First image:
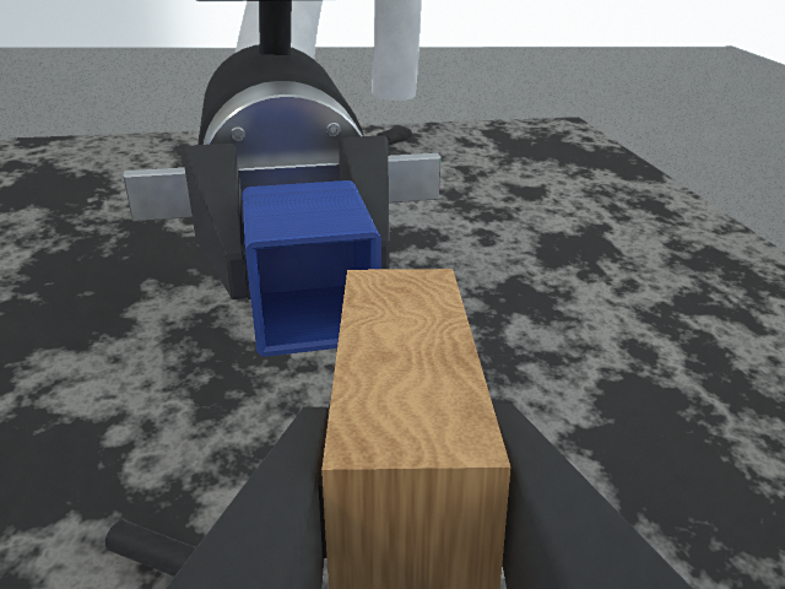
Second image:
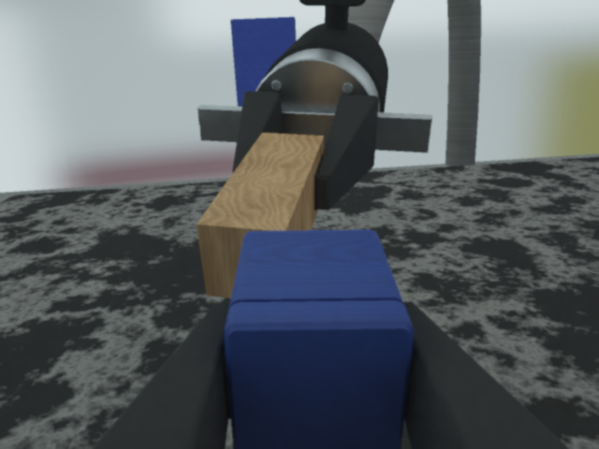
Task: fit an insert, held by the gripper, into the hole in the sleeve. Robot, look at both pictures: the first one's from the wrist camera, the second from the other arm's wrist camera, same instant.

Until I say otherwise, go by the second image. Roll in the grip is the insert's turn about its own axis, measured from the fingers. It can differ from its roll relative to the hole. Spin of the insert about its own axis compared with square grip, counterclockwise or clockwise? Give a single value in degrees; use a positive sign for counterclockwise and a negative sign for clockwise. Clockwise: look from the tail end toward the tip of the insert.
0
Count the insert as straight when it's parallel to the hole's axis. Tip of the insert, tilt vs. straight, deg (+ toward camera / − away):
-8°
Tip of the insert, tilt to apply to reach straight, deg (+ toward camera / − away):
8°
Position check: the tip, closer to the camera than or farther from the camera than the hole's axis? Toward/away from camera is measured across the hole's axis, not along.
farther
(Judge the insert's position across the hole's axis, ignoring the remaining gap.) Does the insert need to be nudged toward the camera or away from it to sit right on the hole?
Toward it
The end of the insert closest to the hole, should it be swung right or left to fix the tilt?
It should be swung right.
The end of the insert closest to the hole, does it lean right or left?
It leans left.
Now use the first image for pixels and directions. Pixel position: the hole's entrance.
(317, 296)
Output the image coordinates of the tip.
(400, 317)
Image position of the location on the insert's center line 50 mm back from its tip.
(408, 439)
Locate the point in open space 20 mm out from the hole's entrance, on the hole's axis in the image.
(327, 338)
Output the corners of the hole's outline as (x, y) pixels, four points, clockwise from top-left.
(255, 251), (371, 241), (372, 336), (266, 348)
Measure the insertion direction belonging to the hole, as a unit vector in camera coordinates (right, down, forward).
[-0.22, -0.49, 0.84]
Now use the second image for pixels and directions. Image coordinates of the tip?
(243, 265)
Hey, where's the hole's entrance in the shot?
(310, 288)
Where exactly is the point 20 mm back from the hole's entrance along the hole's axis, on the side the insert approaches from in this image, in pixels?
(308, 253)
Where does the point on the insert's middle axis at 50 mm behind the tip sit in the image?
(281, 188)
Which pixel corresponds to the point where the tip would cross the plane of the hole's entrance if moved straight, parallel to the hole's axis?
(238, 290)
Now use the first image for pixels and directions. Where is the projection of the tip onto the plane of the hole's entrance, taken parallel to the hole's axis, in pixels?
(388, 290)
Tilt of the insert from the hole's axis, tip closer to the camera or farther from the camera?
farther
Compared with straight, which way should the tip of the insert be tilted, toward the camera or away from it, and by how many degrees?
Toward the camera, 9°
